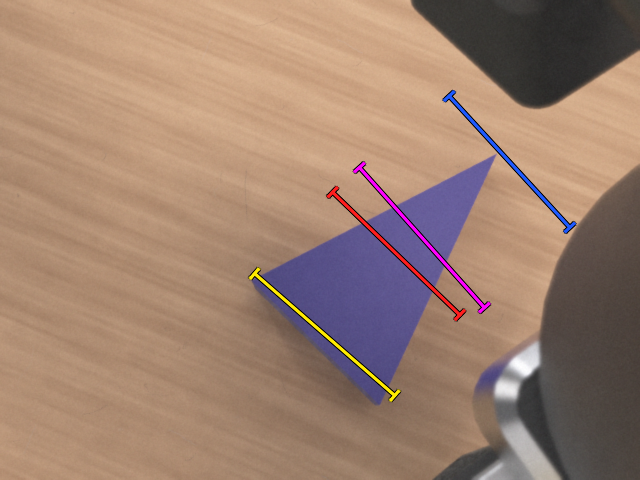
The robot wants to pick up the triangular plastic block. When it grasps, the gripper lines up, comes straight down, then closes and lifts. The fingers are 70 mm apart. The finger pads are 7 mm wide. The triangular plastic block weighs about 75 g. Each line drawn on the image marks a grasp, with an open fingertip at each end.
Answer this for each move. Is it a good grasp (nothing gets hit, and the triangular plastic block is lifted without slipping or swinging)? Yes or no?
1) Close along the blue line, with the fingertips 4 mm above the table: No
